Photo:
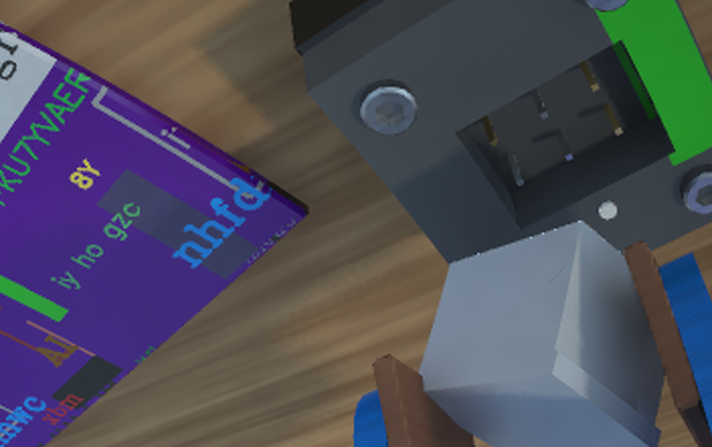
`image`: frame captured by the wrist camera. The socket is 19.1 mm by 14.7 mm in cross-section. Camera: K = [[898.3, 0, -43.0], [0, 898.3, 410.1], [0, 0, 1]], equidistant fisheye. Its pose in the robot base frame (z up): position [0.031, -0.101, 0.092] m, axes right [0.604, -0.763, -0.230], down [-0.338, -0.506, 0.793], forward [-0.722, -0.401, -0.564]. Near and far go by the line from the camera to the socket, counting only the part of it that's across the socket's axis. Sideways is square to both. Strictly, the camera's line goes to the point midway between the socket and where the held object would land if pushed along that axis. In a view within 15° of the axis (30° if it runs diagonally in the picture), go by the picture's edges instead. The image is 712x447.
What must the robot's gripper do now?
Tilt the held wire connector's back end 27 degrees right and 11 degrees closer to the camera, pivoting on its leading end. Twist it 20 degrees clockwise, as seen from its back end. Shift the held wire connector 5.5 mm right and 7.5 mm closer to the camera. Then slide it straight in.
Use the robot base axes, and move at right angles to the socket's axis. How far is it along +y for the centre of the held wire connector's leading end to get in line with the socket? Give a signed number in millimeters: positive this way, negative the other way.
6.6
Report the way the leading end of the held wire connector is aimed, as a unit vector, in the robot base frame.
[0.47, 0.10, -0.87]
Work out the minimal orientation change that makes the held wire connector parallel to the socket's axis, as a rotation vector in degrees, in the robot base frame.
[-6, 28, 0]
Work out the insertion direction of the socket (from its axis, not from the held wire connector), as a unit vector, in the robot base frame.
[0.00, 0.00, -1.00]
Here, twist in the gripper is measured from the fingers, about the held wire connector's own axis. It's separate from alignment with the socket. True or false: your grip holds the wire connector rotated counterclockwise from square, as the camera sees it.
True
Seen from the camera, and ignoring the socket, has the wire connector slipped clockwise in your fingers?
No
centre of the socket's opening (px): (570, 141)
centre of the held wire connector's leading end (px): (562, 279)
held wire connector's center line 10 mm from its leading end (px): (540, 373)
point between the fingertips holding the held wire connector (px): (535, 335)
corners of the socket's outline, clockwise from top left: (454, 133), (621, 39), (675, 151), (520, 229)
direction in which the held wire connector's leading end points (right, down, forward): [0.41, -0.91, 0.11]
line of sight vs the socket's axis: 39 degrees
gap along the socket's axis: 9.6 mm
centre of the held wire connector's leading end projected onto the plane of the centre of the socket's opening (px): (541, 213)
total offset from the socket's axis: 9.3 mm
